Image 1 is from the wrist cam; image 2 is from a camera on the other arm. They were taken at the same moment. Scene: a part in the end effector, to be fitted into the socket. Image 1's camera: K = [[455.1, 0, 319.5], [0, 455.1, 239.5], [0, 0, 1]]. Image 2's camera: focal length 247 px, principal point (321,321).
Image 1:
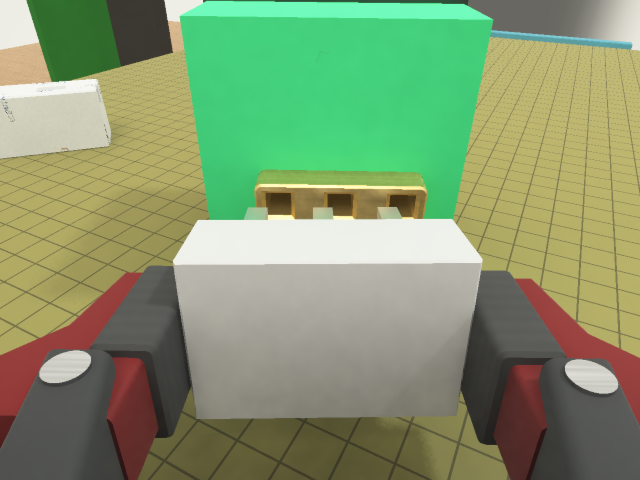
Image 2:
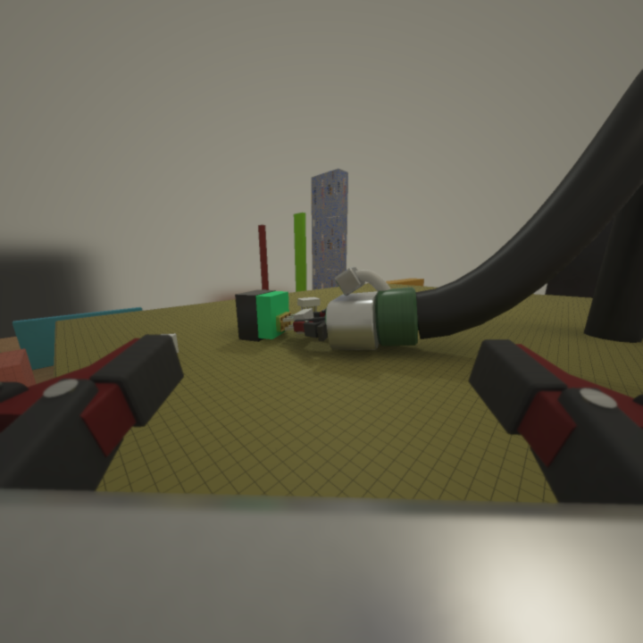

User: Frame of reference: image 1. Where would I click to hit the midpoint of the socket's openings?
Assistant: (339,233)
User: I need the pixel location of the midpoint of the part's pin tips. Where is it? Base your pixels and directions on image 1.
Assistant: (322,245)
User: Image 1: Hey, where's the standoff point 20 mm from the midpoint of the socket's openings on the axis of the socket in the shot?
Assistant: (340,299)
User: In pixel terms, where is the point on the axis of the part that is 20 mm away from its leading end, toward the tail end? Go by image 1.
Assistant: (325,301)
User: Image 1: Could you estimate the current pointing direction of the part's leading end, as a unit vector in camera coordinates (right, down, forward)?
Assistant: [-0.02, -0.41, 0.91]
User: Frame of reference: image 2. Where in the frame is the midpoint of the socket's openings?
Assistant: (286,321)
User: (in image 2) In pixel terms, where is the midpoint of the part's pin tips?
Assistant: (288,322)
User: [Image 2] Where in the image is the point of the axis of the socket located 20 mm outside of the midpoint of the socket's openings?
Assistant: (299,322)
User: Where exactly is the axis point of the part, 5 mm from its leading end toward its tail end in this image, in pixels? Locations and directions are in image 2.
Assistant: (291,322)
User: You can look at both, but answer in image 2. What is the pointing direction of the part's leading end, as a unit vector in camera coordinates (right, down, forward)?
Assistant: [-0.95, 0.10, 0.30]
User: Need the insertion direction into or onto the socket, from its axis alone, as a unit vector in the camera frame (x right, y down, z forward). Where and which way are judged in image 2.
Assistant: [-0.95, -0.07, 0.30]
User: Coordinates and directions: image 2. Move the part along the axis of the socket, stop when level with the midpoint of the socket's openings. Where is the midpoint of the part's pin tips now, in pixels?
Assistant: (285,322)
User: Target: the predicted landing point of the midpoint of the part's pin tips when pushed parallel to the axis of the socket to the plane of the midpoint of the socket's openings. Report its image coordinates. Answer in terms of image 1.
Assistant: (322,232)
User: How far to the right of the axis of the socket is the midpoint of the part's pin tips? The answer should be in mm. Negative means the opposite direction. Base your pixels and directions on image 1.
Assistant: -3.3
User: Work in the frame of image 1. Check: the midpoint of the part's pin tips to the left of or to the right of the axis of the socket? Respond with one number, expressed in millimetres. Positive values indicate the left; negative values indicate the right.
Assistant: 3.3
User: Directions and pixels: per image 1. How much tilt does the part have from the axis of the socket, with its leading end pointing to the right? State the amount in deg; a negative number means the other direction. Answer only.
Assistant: -2
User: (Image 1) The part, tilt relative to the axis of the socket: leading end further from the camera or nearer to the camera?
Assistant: further
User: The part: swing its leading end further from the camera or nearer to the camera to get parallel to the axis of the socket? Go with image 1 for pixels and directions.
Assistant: nearer
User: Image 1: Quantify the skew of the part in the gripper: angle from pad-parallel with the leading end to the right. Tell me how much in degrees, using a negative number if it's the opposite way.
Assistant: -2
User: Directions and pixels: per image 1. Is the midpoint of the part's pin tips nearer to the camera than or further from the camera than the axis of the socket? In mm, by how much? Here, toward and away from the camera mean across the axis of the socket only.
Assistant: nearer, 0.1 mm
